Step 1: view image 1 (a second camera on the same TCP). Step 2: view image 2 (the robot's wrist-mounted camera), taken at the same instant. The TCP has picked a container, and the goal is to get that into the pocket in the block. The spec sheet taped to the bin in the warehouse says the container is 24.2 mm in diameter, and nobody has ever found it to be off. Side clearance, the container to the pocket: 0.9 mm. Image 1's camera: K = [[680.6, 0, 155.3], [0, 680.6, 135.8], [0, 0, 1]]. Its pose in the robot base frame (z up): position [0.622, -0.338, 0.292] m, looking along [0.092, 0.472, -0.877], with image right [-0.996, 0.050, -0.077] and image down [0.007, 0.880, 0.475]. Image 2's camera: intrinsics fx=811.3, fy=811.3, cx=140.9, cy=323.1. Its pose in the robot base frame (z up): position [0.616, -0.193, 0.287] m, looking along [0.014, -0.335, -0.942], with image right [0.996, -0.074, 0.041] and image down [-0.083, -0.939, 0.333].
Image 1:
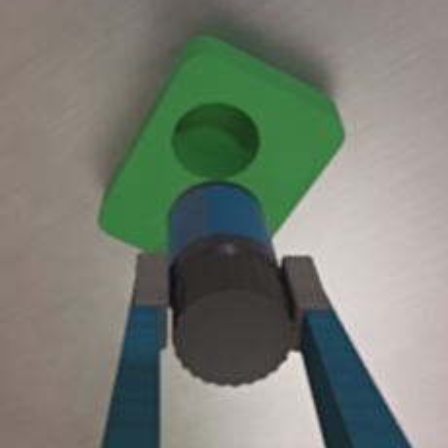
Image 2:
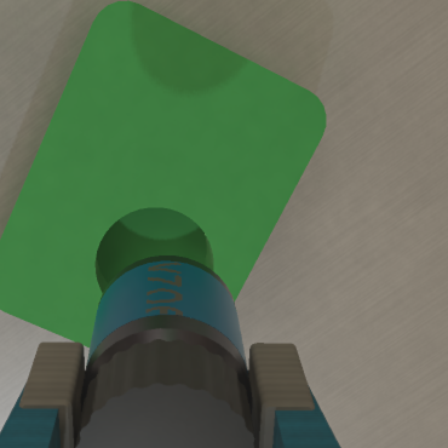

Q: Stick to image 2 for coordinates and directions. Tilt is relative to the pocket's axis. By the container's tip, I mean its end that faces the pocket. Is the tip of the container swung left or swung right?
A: It's swung right.

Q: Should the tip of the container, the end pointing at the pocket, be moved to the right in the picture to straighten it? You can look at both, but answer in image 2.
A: No

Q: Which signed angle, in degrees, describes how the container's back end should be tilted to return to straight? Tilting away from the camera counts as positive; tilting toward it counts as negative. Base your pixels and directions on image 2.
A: -4.5°

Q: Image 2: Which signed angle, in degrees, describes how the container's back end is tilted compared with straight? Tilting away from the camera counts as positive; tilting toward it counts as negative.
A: +4.5°

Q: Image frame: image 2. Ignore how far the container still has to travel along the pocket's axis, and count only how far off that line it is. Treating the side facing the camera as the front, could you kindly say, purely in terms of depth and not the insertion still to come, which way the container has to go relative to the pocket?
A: Toward the back

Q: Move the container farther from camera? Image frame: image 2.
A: Yes
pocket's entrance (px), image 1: (215, 142)
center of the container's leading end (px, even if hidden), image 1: (215, 220)
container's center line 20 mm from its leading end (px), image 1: (222, 265)
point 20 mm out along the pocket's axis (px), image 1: (215, 178)
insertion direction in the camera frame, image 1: [0.08, -0.48, 0.88]
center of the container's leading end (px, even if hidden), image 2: (166, 316)
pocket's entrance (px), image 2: (154, 266)
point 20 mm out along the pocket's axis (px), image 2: (160, 293)
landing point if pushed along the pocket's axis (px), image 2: (154, 260)
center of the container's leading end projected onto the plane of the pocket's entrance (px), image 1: (215, 145)
